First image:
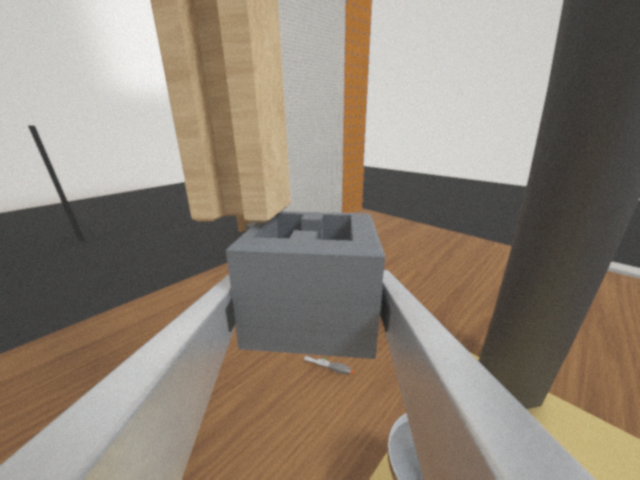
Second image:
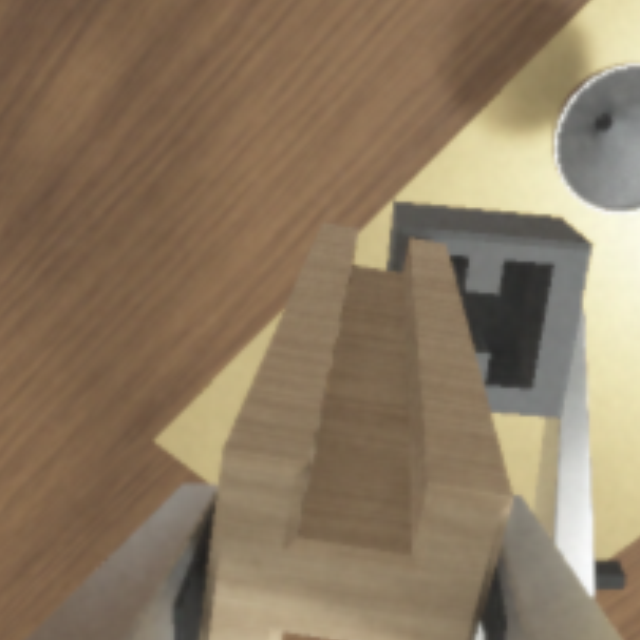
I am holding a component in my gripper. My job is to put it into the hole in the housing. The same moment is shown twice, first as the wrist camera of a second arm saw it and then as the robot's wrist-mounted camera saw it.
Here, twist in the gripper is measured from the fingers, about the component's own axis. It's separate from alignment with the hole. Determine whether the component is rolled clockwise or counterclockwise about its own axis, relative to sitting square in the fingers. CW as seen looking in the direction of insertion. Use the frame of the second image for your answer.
Clockwise
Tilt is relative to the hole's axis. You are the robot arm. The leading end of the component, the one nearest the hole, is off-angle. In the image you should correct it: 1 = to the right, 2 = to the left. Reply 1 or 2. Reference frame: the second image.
2
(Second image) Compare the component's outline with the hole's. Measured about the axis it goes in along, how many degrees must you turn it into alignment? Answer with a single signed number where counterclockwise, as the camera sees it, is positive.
+5 degrees
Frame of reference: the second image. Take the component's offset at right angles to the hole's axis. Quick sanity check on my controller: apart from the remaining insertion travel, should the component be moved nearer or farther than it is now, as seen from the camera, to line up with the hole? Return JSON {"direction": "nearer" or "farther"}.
{"direction": "farther"}
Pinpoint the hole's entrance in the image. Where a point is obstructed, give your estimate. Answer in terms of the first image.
[308, 224]
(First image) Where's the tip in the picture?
[246, 212]
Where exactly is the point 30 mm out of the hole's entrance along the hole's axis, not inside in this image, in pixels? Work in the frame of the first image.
[307, 141]
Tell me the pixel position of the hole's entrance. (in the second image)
[477, 323]
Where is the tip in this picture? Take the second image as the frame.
[373, 291]
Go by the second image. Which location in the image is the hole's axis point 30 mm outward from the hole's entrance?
[494, 364]
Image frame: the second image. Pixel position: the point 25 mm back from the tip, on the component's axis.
[371, 321]
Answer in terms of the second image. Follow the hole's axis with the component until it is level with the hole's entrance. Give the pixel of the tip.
[373, 288]
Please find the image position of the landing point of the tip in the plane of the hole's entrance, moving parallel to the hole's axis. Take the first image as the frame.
[247, 218]
